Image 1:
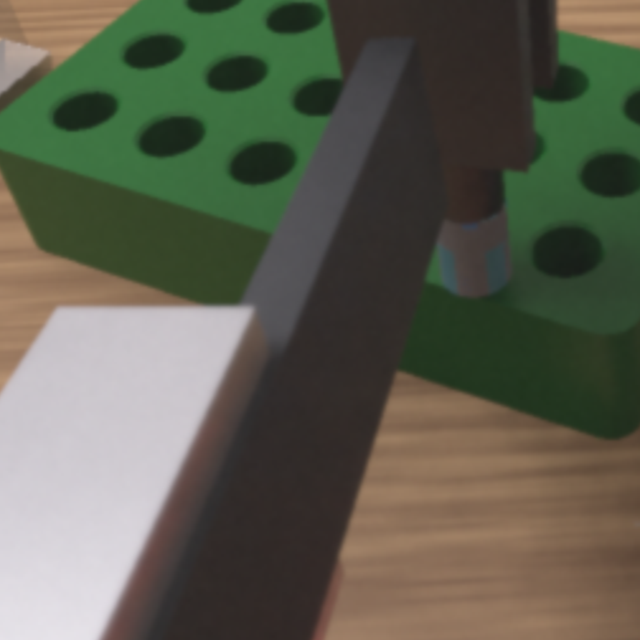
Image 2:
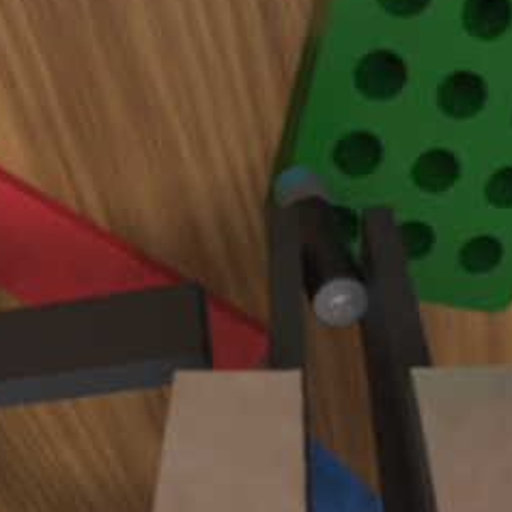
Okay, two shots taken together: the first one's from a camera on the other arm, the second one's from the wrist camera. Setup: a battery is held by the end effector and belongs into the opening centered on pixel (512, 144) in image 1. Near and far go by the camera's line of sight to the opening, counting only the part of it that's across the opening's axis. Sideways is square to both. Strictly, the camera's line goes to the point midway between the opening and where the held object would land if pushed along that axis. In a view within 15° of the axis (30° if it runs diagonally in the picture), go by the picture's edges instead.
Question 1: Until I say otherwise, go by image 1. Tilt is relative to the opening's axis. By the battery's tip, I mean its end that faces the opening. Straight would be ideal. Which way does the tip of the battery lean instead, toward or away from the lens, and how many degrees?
Toward the lens, 5°

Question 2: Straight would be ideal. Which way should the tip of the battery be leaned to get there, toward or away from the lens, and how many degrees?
Away from the lens, 5°

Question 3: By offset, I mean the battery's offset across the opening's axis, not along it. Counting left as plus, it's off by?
8.1 mm

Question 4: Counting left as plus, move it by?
-8.1 mm

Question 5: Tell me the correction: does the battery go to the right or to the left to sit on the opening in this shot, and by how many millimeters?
To the right, 8.1 millimeters

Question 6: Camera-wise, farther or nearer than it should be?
Nearer
